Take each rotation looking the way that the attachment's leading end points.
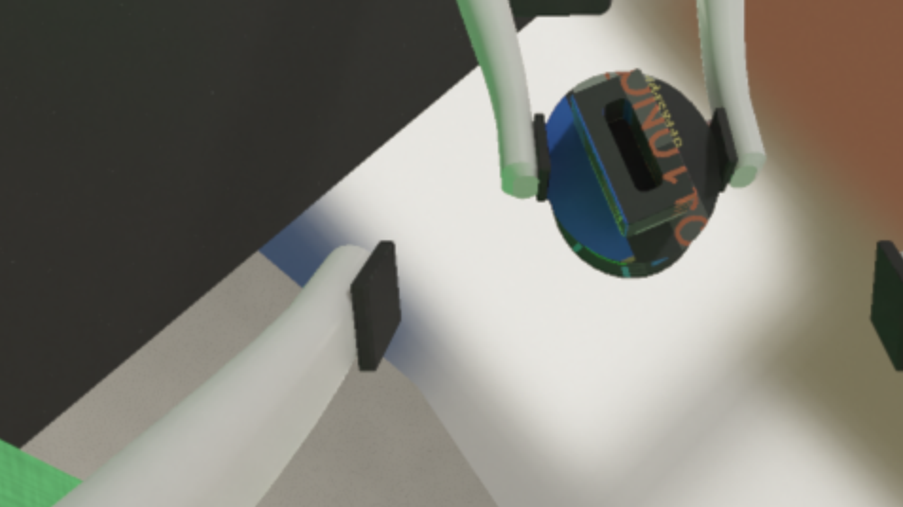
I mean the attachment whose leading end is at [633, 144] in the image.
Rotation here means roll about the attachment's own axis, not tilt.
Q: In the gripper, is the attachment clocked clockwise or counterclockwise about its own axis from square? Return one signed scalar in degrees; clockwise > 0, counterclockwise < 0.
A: +18
